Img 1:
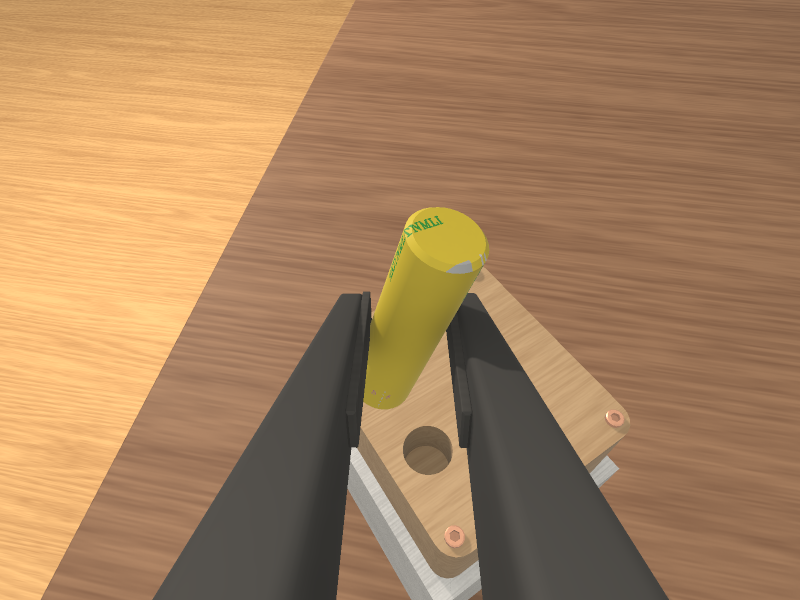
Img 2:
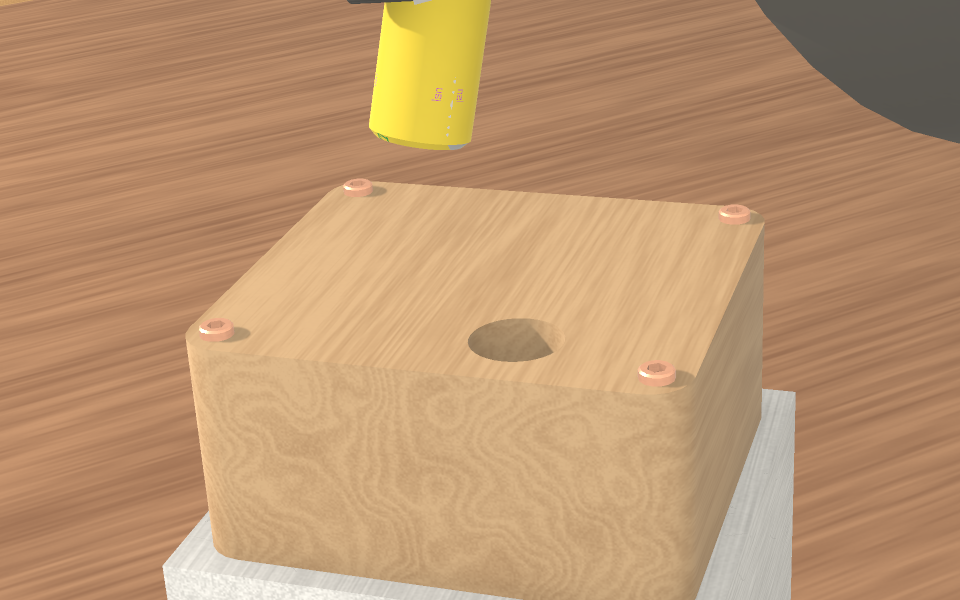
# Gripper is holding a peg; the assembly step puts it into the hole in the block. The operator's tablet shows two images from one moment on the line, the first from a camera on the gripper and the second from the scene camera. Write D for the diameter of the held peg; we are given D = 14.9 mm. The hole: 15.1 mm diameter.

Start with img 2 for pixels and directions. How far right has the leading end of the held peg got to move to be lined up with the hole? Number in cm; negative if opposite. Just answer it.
1.27
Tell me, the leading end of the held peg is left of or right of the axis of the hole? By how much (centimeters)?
Left, 1.27 cm
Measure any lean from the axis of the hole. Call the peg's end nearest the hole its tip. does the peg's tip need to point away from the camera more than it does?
yes
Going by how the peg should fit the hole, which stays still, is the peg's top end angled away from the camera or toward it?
The top end is angled 9.2 degrees away from the camera.
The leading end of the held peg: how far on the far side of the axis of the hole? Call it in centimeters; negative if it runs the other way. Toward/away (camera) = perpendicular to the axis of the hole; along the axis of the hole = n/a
-0.42
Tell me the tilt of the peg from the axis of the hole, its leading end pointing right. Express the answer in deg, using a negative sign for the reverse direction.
-11.4
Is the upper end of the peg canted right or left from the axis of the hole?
Right
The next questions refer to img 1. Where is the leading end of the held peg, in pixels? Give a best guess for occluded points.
(380, 383)
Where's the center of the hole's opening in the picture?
(427, 449)
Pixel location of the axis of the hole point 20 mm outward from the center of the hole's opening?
(429, 423)
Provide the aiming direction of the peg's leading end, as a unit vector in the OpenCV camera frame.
[-0.23, 0.58, 0.78]
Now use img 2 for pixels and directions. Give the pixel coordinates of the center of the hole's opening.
(516, 339)
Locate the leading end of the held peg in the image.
(419, 139)
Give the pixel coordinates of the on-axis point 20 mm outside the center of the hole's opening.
(510, 220)
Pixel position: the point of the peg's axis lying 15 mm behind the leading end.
(433, 36)
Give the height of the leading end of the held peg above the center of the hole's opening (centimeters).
3.51 cm
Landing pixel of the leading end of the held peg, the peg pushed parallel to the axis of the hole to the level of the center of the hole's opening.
(434, 356)
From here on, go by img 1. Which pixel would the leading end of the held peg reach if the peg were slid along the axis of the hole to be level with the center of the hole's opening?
(386, 435)
